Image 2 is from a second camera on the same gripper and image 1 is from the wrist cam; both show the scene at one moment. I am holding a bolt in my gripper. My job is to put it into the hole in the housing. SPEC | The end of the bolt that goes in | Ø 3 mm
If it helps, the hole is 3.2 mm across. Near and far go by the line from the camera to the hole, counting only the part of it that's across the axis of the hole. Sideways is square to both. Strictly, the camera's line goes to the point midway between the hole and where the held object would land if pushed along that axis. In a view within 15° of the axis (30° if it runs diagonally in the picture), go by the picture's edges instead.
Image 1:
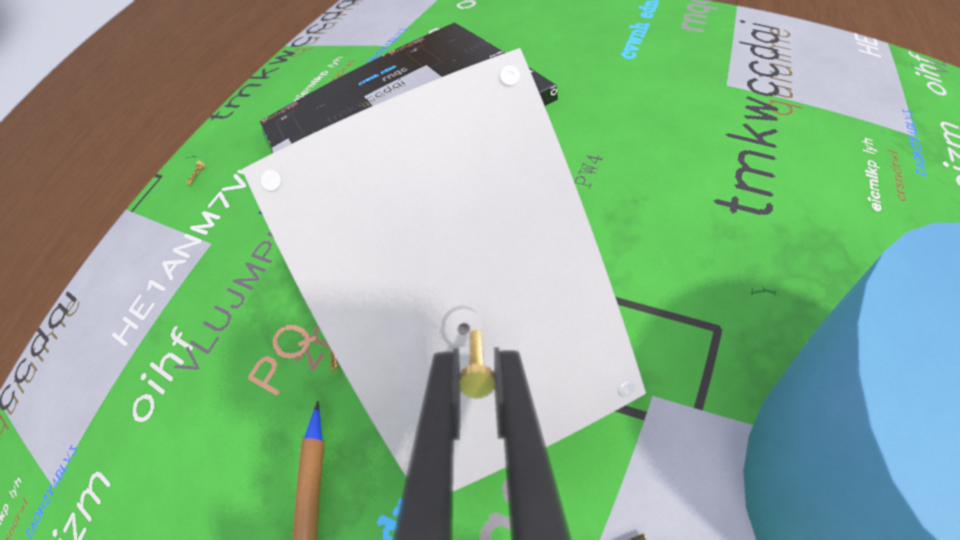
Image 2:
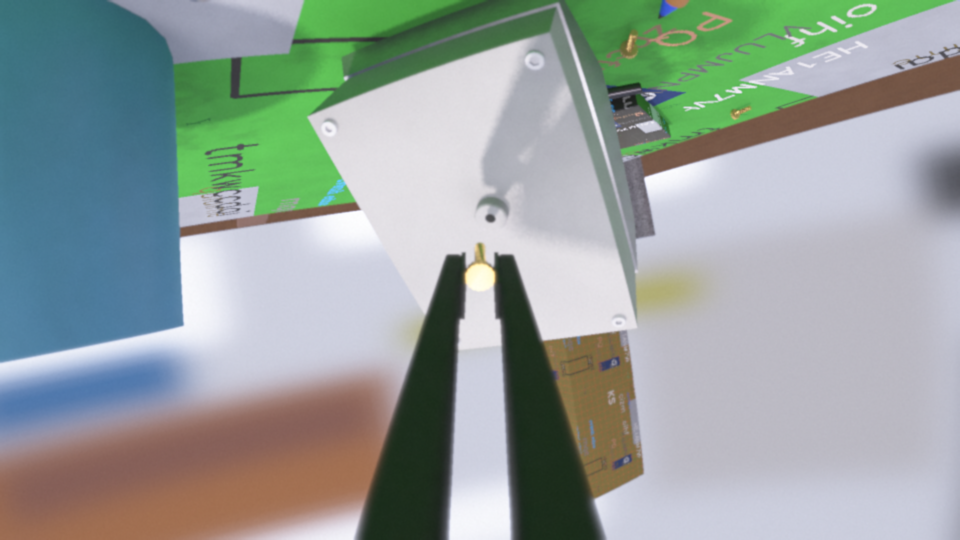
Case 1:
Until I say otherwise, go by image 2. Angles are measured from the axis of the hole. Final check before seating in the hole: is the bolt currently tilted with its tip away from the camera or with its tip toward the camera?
It is tilted with its tip 17° away from the camera.
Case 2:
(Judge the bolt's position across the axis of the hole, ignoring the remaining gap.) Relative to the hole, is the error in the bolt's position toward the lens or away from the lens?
Away from the lens
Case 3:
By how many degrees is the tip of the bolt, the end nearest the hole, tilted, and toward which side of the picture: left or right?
7° to the left
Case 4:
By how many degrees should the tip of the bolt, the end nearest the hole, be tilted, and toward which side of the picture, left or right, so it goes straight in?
7° to the right
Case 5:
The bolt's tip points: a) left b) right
a
